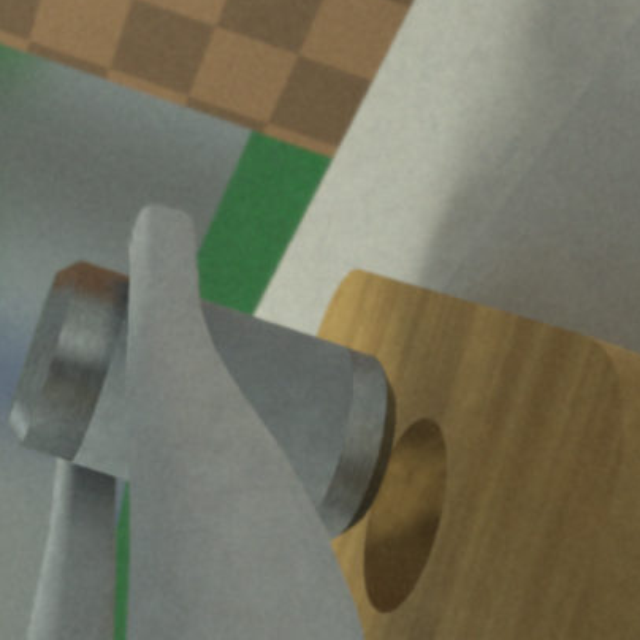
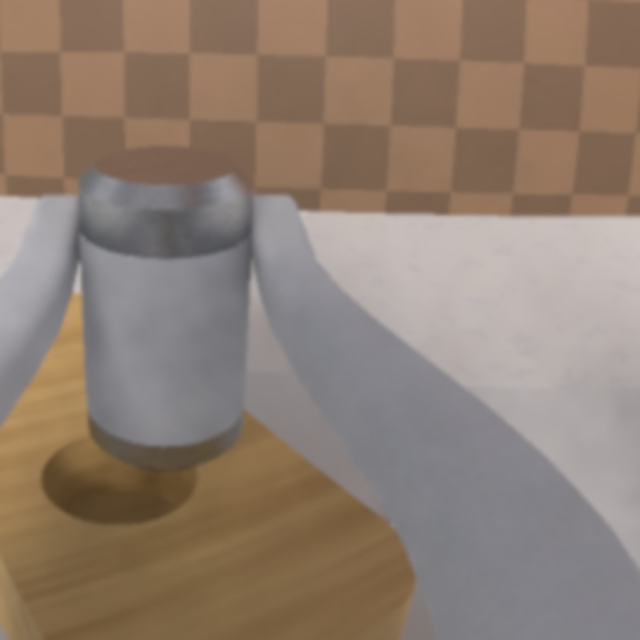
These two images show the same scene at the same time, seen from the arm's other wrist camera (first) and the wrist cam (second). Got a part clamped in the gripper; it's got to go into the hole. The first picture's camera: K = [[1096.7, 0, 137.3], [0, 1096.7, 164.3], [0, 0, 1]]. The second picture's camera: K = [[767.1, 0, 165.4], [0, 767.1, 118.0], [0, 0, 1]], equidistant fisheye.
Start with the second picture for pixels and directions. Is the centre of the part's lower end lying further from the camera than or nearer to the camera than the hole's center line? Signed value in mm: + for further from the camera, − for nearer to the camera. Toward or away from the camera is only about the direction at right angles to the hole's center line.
-0.5

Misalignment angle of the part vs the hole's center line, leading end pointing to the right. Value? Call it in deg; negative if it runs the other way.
0

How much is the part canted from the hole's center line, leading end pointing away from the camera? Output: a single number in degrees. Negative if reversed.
2

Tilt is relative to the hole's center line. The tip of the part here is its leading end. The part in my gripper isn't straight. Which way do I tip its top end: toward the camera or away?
Away from the camera.
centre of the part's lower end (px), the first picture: [363, 451]
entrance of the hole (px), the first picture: [402, 512]
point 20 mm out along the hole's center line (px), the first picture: [232, 456]
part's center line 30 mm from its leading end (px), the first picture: [98, 366]
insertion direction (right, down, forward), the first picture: [0.95, 0.32, 0.04]
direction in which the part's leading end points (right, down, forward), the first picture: [0.95, 0.32, 0.07]
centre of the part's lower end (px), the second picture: [165, 434]
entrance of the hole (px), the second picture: [119, 475]
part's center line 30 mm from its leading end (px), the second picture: [165, 224]
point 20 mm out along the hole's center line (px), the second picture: [114, 350]
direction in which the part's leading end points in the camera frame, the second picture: [0.00, 0.98, 0.22]
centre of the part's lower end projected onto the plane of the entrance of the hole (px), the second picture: [165, 476]
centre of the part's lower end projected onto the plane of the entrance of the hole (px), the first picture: [427, 473]
